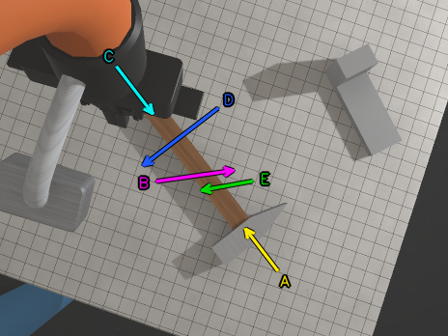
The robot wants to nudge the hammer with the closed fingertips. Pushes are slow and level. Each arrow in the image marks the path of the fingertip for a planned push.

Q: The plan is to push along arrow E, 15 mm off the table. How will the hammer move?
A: It slides, and turns counterclockwise by about 20° (seen from above).
